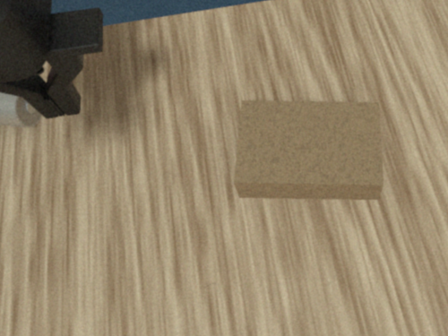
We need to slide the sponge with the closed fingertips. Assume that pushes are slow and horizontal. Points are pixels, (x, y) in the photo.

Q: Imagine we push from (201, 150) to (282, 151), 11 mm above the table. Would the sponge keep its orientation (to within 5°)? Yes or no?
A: Yes
